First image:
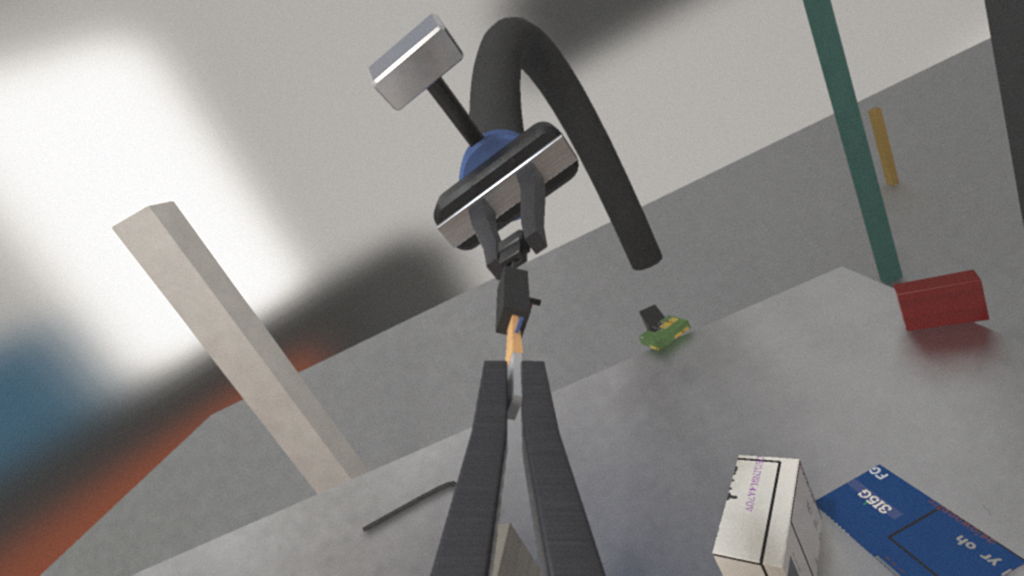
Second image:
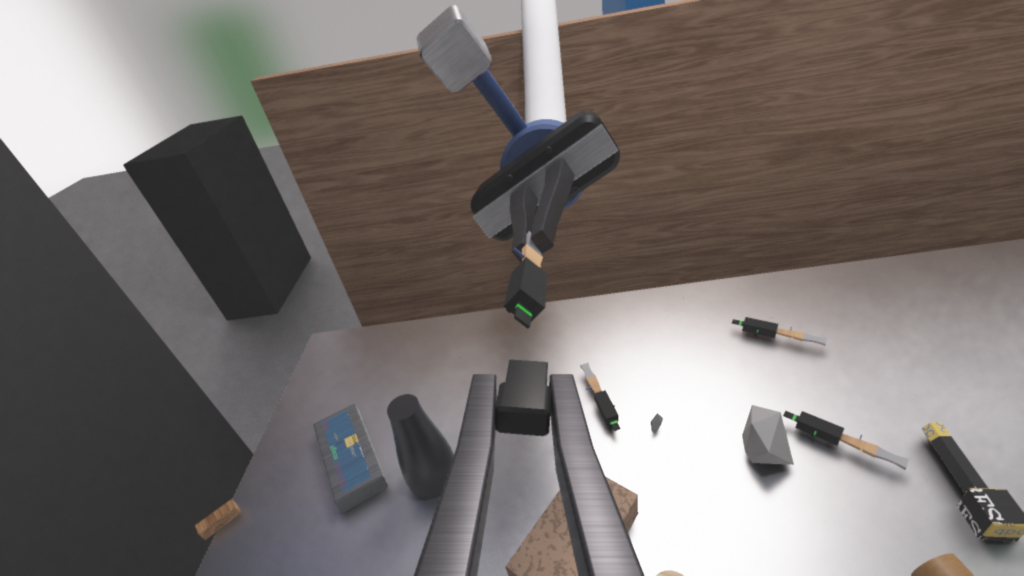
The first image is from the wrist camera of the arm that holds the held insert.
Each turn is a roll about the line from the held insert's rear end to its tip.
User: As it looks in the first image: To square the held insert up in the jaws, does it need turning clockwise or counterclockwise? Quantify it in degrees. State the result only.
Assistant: counterclockwise, 14°
